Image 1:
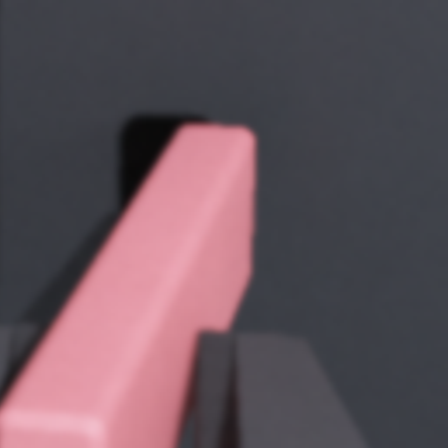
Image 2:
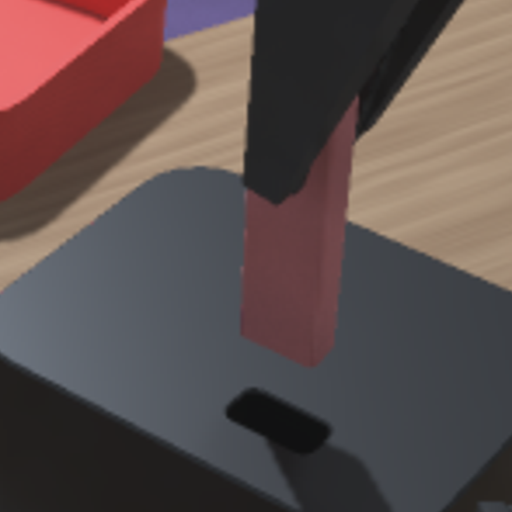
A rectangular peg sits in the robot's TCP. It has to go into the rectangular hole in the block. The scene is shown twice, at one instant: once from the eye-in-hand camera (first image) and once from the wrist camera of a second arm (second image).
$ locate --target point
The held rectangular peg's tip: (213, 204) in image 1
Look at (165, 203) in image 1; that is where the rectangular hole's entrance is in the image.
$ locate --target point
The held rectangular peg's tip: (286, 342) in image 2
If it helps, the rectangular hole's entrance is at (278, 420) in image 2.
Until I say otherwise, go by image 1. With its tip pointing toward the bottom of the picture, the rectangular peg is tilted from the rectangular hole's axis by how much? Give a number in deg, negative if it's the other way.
0
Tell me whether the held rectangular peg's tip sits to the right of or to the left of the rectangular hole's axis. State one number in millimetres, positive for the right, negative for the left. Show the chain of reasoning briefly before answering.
Tip at (213, 204), rectangular hole at (165, 203)
Gap along the axis ≈ 9.7 mm
Pushed straight in, it lands at (212, 172)
Its miss has a component of 46.7 px to the right
Scale that way ≈ 13.57 px/mm
Offset = 46.7 / 13.57 = 3.4 mm
Answer: 3.4
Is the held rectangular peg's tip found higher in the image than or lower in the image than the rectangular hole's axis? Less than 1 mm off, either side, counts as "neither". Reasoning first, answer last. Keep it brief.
Tip at (213, 204), rectangular hole at (165, 203)
Gap along the axis ≈ 9.7 mm
Pushed straight in, it lands at (212, 172)
Its miss has a component of 30.8 px toward the top of the picture
Scale that way ≈ 13.24 px/mm
Offset = 30.8 / 13.24 = 2.3 mm
Answer: higher
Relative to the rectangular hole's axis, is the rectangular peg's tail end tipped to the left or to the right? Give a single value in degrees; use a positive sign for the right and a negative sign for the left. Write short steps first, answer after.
Tip at (213, 204)
50 mm back along its center line: (97, 428)
If it were straight, that would be at (224, 437)
The difference has a component of 126.2 px to the left
At about 19.13 px/mm, that's 126.2 / 19.13 = 6.6 mm
Its tail end leans asin(6.6 / 50) = 8° that way, so its tip points to the right
Answer: -8
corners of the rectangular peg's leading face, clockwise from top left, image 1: (186, 132), (246, 136), (241, 275), (181, 271)
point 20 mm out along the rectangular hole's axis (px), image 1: (164, 276)
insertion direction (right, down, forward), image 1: [-0.01, -0.32, 0.95]
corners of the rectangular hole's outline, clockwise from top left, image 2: (221, 413), (251, 386), (336, 427), (306, 456)
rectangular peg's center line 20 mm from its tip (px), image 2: (294, 224)
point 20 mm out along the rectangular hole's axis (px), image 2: (298, 298)
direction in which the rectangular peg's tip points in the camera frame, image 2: [0.11, 0.62, 0.78]
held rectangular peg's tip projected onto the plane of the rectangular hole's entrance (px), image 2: (276, 399)
